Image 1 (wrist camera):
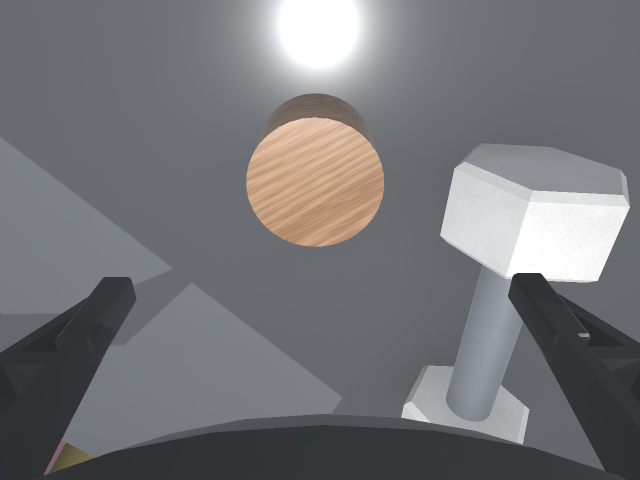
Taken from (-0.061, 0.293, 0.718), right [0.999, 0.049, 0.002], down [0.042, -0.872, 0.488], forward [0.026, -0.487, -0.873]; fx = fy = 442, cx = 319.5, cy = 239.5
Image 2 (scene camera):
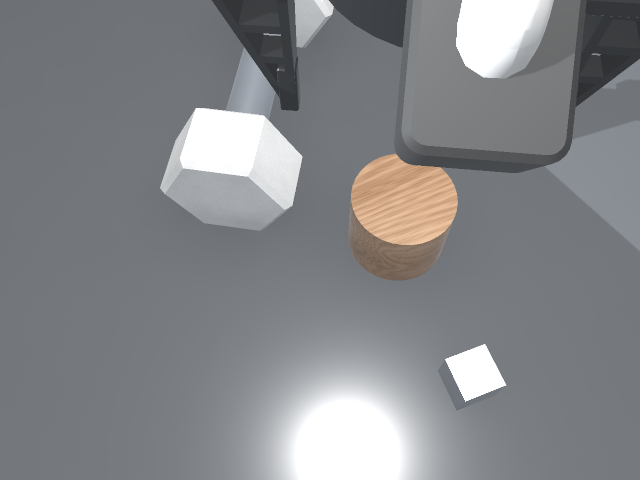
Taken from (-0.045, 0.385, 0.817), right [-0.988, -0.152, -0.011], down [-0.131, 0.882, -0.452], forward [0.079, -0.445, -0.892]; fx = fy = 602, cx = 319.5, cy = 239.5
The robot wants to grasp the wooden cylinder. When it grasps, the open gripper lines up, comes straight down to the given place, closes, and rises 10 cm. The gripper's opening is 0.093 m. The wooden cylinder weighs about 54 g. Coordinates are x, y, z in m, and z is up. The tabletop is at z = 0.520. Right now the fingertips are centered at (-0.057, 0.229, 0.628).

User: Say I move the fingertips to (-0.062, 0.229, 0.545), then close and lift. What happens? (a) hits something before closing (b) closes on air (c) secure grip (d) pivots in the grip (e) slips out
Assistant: c

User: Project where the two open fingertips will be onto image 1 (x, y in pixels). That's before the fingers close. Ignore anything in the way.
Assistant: (197, 171) and (422, 169)

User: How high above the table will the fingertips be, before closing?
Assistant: 0.025 m

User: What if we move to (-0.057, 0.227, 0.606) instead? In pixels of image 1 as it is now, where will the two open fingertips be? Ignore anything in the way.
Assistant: (163, 251) and (479, 248)

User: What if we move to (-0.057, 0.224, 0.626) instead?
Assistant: (140, 299) and (501, 295)

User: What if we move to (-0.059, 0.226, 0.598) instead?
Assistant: (166, 239) and (464, 236)

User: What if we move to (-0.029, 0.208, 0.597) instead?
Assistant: (262, 289) and (540, 286)

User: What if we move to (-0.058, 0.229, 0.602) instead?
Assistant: (164, 237) and (474, 234)
